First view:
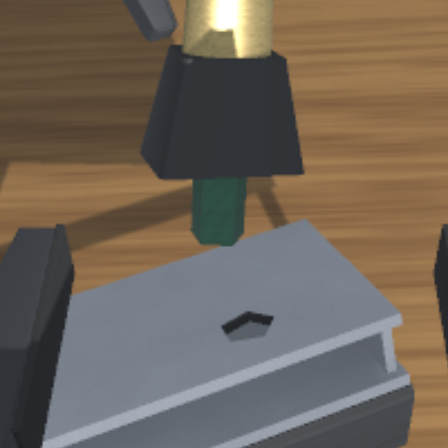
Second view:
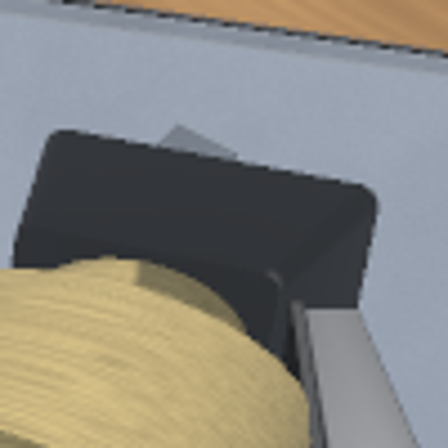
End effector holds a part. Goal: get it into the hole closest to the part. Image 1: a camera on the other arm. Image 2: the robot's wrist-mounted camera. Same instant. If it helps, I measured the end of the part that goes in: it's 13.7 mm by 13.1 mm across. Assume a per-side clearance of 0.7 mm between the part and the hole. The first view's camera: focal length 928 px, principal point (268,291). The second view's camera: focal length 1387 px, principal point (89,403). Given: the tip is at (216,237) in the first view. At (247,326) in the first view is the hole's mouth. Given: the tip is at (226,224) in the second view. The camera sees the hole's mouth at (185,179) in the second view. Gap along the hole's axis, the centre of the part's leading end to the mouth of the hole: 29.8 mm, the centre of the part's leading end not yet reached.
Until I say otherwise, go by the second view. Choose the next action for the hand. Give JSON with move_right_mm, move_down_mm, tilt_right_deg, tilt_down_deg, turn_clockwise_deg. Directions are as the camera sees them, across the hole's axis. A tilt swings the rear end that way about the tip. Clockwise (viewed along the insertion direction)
{"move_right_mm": -3.1, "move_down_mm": 1.2, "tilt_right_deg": 16, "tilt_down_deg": 2, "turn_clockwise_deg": 0}

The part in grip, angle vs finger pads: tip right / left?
right
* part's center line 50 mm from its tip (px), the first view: (227,41)
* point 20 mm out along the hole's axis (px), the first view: (233,263)
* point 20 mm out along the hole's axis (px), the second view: (195,214)
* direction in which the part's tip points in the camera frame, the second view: [0.27, -0.33, 0.90]
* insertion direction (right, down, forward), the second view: [0.00, -0.38, 0.93]
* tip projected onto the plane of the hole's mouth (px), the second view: (207,170)
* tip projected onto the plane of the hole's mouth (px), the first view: (239,332)
